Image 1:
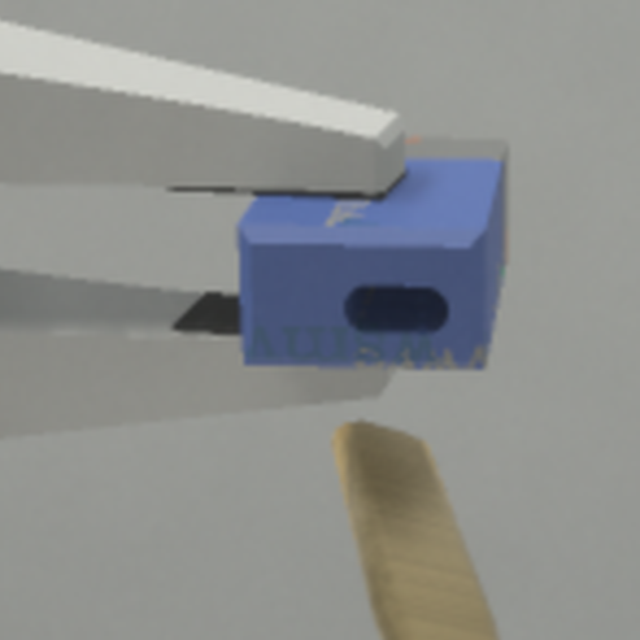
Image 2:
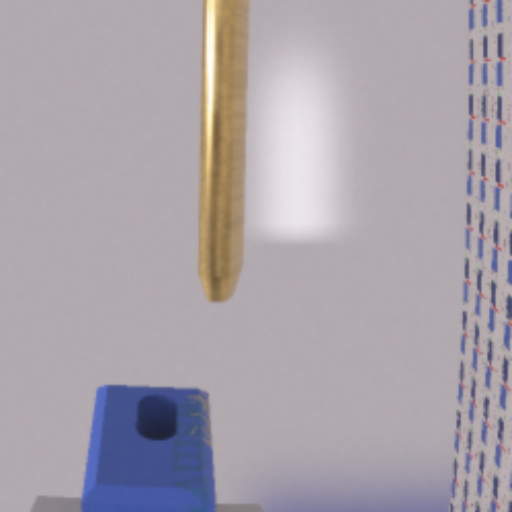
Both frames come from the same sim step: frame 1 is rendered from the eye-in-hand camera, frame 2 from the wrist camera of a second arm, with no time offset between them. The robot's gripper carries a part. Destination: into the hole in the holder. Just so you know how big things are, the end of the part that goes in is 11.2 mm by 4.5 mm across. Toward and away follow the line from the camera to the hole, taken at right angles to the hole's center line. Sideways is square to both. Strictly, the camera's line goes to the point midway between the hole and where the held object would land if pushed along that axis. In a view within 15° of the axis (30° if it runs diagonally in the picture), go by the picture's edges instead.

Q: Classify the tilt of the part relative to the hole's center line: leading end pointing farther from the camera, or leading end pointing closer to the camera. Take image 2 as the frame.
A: closer
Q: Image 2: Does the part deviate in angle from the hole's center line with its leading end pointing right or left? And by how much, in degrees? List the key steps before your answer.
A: Leading end at [220, 297]
30 mm back along its center line: [225, 78]
If it were straight, that would be at [237, 83]
The difference has a component of 10.9 px left
At about 7.63 px/mm, that's 10.9 / 7.63 = 1.4 mm
Its rear end leans asin(1.4 / 30) = 3° that way, so its leading end points right
=> right, 3 degrees
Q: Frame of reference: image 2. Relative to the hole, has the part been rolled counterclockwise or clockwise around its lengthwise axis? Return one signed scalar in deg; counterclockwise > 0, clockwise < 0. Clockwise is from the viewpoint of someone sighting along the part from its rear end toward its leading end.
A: -18
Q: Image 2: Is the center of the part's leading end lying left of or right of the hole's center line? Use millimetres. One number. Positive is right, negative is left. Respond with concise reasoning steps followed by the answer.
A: Leading end at [220, 297], hole at [157, 416]
Gap along the axis ≈ 19.8 mm
Pushed straight in, it lands at [211, 418]
Its miss has a component of 54.4 px right
Scale that way ≈ 6.78 px/mm
Offset = 54.4 / 6.78 = 8.0 mm
=> 8.0
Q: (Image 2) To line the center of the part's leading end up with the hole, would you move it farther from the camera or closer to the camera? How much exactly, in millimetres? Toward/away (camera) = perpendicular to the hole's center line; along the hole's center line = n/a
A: closer, 0.3 mm
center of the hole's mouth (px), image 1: [396, 309]
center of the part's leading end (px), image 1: [378, 436]
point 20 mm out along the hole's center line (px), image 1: [376, 368]
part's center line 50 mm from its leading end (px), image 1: [438, 633]
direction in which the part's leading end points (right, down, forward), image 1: [-0.29, -0.23, 0.93]
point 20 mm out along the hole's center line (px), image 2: [162, 293]
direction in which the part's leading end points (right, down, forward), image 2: [-0.02, 0.99, 0.15]
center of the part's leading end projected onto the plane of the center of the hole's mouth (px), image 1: [397, 373]
